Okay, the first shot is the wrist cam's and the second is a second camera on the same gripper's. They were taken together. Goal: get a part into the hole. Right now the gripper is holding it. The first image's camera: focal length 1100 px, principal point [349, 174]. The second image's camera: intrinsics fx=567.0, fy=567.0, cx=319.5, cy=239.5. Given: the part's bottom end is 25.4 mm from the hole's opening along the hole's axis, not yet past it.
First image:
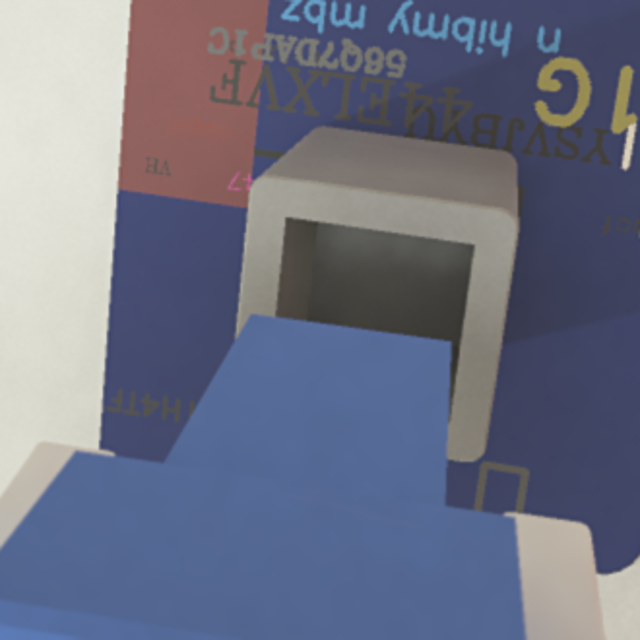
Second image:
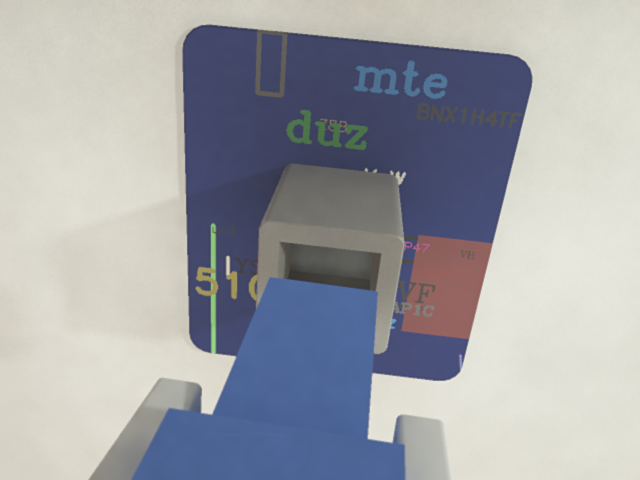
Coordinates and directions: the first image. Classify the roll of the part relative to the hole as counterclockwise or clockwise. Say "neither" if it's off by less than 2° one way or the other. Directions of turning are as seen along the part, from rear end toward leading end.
neither

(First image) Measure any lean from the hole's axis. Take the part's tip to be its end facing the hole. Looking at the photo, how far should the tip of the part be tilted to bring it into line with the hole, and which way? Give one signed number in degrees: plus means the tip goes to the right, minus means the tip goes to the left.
2.3°

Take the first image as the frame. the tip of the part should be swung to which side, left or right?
right

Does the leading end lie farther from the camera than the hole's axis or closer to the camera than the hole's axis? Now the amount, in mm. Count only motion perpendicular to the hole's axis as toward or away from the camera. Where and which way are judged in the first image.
4.7 mm farther
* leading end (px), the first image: [339, 421]
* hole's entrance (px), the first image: [368, 321]
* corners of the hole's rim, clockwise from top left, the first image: [285, 216], [475, 244], [449, 424], [267, 393]
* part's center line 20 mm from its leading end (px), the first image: [319, 498]
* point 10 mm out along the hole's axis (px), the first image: [359, 344]
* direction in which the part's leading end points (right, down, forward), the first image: [0.10, -0.20, 0.97]
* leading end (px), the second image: [319, 329]
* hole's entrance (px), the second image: [325, 291]
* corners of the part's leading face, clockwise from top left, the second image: [269, 276], [378, 291], [365, 378], [265, 363]
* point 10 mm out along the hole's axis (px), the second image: [322, 310]
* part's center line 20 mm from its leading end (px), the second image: [306, 384]
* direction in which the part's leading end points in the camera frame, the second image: [0.13, -0.43, 0.89]
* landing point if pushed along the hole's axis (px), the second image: [327, 276]
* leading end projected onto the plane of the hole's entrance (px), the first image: [365, 351]
